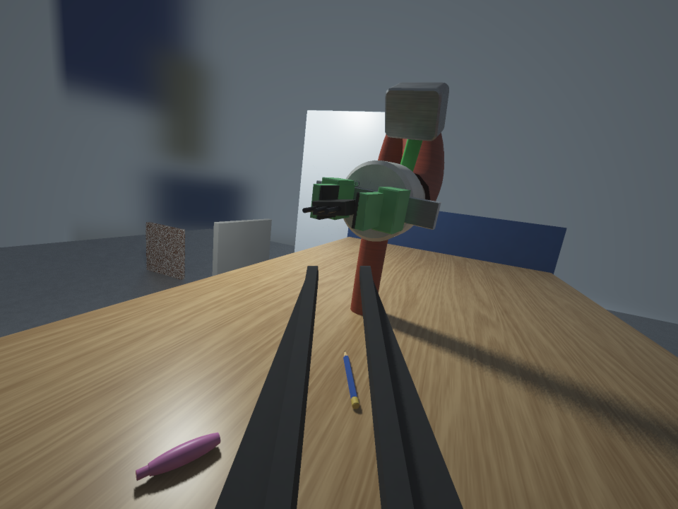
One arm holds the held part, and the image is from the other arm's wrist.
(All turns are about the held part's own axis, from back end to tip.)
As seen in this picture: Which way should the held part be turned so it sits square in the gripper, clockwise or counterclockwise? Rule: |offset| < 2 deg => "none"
Clockwise

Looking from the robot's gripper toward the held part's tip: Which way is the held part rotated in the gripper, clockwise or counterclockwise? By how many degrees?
Clockwise, 10 deg

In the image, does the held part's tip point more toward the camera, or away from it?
Toward

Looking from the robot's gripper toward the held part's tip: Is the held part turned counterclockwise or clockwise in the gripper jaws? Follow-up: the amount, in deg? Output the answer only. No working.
Clockwise, 10 deg

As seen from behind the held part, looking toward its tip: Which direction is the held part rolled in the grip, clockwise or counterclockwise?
Clockwise
